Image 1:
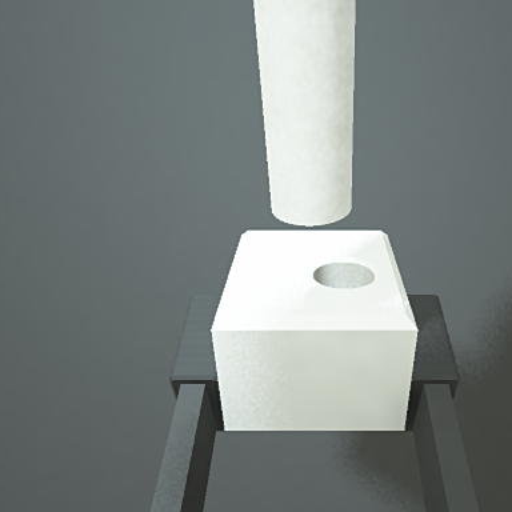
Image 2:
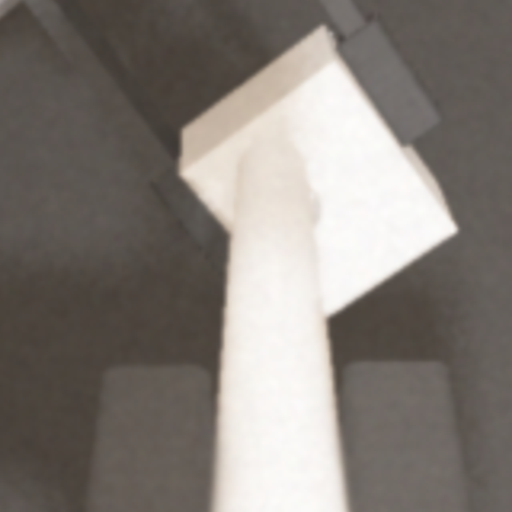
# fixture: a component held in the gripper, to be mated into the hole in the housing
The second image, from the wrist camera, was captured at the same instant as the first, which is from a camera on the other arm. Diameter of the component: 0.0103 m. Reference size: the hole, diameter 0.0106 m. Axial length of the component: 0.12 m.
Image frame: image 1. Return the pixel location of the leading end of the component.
[311, 207]
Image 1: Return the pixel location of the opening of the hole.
[343, 272]
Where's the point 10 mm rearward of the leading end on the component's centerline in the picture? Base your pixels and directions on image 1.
[308, 128]
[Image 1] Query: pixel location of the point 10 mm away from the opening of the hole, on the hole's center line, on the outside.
[345, 215]
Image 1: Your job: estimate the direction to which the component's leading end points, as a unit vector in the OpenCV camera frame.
[0.03, 0.79, 0.61]
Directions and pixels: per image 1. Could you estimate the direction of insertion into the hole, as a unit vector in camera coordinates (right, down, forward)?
[0.00, 0.84, 0.54]
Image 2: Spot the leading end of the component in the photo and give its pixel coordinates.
[272, 172]
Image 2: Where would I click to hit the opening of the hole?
[289, 213]
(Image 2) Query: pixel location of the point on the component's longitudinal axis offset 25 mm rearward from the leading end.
[273, 231]
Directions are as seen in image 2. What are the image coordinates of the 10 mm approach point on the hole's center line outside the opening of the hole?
[292, 240]
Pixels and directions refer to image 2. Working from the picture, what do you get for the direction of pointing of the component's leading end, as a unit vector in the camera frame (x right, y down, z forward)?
[-0.04, -0.45, 0.89]
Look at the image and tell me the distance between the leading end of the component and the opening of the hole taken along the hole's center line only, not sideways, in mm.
16
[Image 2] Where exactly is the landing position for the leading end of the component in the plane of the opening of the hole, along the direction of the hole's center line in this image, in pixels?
[268, 133]
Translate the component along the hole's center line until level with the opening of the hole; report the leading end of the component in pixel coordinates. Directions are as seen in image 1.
[311, 311]
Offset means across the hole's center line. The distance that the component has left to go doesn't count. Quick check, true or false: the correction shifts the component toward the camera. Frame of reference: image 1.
False
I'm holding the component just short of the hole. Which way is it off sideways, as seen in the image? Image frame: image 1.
Left.
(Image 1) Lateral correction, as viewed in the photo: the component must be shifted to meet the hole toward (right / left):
Right
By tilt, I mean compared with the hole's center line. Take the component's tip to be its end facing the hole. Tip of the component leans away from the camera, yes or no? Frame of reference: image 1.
Yes
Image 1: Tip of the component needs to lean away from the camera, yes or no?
No
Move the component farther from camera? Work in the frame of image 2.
Yes
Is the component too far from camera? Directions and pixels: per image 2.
No
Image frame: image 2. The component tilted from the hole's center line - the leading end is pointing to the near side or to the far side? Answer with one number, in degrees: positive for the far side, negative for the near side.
+5.6
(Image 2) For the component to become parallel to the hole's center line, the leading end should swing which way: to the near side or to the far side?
Near side
